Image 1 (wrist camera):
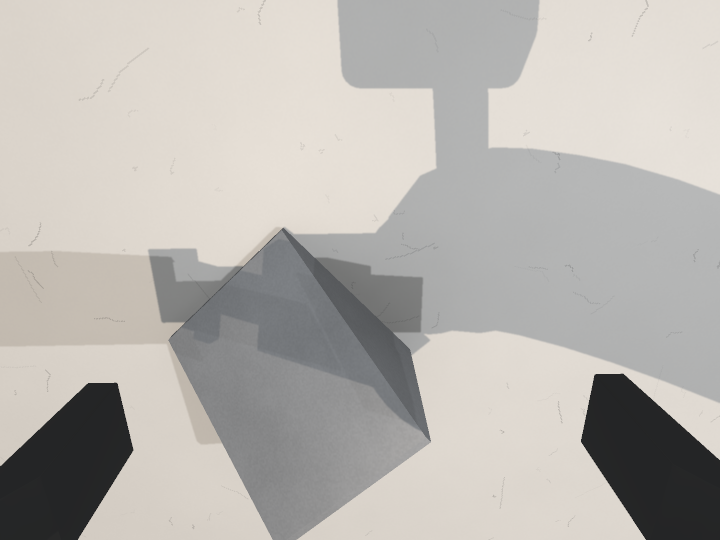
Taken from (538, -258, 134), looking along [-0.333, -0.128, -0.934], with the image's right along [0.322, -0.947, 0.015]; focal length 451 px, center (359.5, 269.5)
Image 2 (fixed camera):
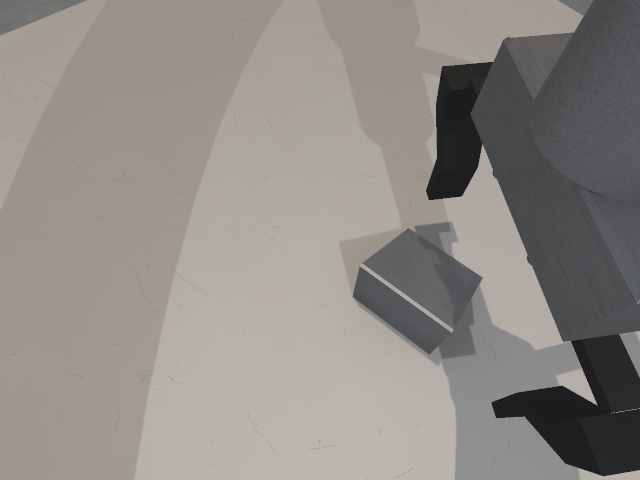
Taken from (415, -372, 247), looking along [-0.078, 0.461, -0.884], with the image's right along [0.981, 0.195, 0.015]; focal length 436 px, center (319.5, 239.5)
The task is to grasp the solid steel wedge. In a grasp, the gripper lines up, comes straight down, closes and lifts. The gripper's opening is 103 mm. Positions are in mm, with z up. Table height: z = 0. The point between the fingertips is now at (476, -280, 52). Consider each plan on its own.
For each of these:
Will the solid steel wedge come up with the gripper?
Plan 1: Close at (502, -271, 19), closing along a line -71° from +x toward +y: No
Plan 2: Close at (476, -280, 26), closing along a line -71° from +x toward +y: No
